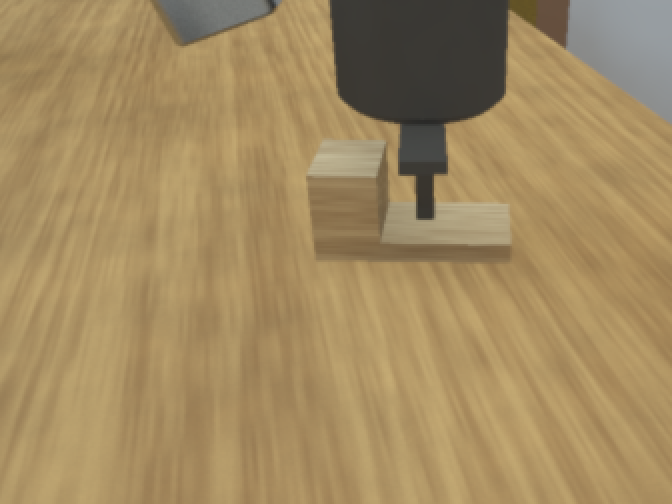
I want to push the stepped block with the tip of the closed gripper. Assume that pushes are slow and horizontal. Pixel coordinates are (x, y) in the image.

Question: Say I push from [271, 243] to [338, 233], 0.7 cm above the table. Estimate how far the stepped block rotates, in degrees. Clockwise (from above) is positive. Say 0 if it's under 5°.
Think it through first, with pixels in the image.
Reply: In the image, it goes mostly right.
The center of mass is at [382, 209]. Projected to the push's height, it's at [383, 226].
The push's line passes through the center of mass.
Pushing right, through the center of mass, slides it with almost no turn.
Answer: 0
